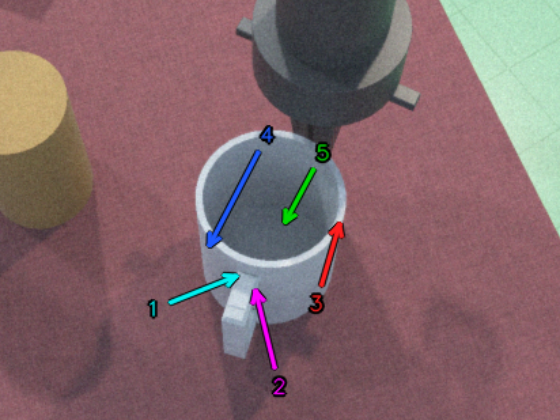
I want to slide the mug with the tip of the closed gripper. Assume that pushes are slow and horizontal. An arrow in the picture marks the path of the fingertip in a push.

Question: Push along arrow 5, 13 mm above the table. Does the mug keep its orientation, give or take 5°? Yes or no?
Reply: Yes
